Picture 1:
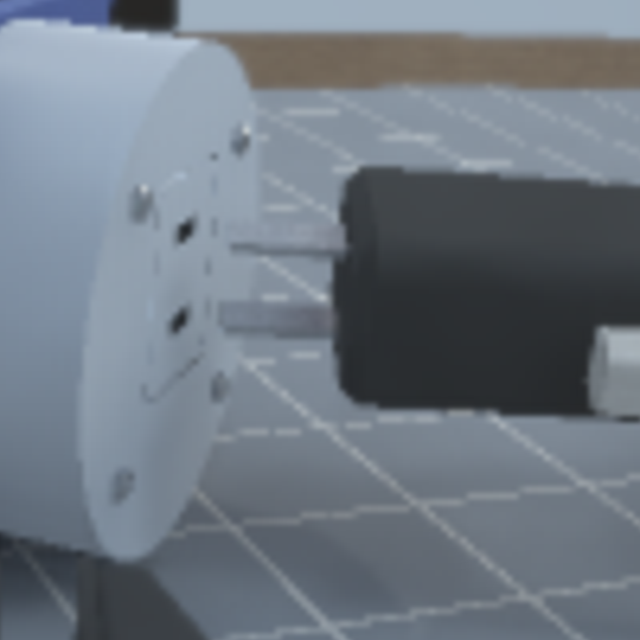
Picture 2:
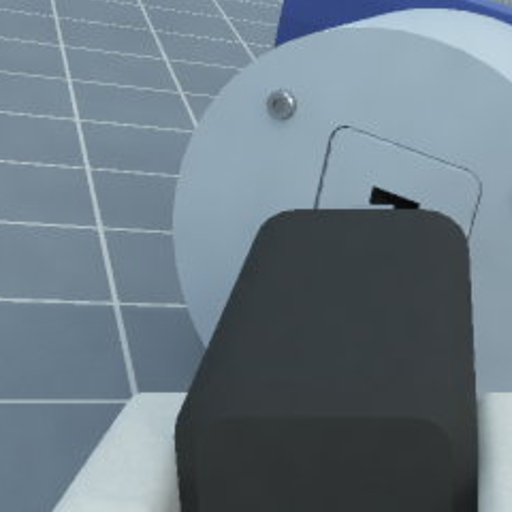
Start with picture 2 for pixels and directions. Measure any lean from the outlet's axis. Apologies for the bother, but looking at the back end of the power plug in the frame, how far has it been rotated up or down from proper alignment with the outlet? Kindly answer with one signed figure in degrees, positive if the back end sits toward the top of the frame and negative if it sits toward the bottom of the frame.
-4°

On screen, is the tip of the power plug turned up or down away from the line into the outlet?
up

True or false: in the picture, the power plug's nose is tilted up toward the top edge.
True

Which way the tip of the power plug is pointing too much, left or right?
It points too much to the left.

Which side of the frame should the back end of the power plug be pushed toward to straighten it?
Left

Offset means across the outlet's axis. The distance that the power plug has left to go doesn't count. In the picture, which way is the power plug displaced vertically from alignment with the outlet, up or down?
Up

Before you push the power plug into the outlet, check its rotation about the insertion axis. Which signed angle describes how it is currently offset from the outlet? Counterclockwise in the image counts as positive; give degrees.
+14°
